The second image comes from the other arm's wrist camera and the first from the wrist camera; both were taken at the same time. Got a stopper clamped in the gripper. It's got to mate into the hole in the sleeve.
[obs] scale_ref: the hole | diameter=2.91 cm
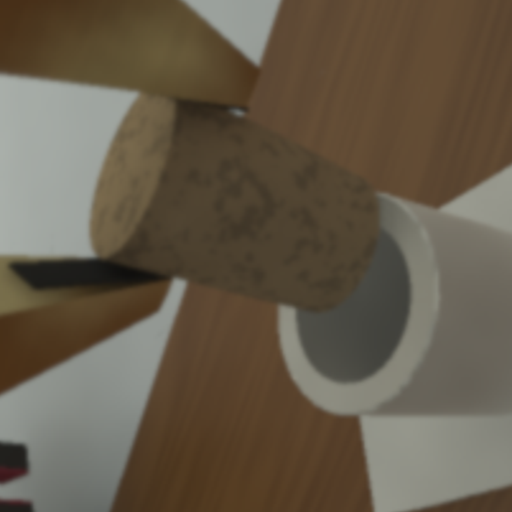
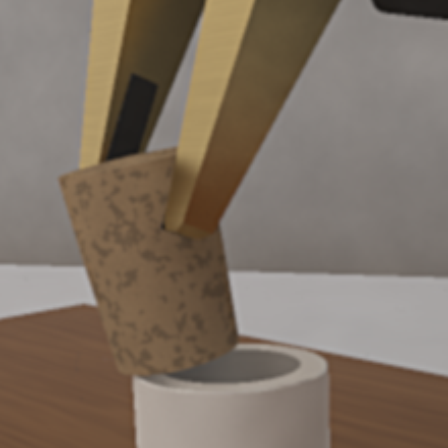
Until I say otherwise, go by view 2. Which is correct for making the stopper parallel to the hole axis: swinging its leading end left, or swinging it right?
Left
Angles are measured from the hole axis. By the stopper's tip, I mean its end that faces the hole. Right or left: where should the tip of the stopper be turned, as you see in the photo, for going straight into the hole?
left
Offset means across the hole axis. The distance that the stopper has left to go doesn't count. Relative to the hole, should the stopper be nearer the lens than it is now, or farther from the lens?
Nearer
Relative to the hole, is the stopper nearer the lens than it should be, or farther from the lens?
Farther
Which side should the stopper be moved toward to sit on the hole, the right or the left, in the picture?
right
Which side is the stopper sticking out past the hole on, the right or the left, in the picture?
left
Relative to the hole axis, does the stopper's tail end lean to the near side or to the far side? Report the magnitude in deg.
2 degrees to the near side
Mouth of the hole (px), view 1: [349, 302]
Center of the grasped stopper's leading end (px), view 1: [332, 243]
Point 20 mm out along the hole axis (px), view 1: [261, 288]
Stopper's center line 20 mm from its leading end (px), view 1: [238, 208]
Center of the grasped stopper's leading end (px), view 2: [178, 353]
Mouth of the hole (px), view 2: [230, 365]
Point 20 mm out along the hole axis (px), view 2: [226, 269]
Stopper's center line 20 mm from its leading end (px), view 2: [155, 260]
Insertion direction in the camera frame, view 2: [0.04, 0.98, 0.19]
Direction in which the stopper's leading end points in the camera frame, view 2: [0.22, 0.95, 0.23]
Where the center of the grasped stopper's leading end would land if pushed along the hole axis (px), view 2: [179, 365]
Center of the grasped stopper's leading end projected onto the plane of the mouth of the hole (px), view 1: [342, 245]
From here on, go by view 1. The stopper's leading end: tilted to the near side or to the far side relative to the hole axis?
Near side
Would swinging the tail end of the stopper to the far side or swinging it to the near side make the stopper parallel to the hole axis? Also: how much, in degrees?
8 degrees to the near side
